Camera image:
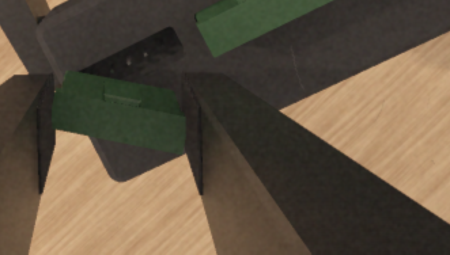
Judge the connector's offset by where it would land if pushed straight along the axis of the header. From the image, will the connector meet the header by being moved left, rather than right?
No

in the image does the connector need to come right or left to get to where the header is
right

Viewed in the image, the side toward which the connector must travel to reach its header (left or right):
Right

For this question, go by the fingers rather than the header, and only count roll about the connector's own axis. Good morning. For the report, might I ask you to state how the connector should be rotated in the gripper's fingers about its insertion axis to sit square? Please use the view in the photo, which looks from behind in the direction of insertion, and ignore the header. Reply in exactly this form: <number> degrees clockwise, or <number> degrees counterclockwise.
11.5 degrees counterclockwise

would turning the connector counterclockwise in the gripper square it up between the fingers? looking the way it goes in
yes

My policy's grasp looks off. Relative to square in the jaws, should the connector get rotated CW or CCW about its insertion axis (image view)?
CCW

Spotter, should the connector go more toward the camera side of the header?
Yes

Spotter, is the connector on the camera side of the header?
No

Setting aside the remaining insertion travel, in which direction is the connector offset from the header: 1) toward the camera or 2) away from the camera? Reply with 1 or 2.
2

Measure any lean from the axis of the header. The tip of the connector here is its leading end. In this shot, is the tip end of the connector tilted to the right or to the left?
It's tilted to the left.

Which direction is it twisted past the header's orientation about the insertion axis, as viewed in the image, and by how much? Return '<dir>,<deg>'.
clockwise,37.8

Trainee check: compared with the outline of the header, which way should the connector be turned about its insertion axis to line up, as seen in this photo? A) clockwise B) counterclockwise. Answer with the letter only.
B

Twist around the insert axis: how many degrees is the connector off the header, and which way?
37.8°, clockwise
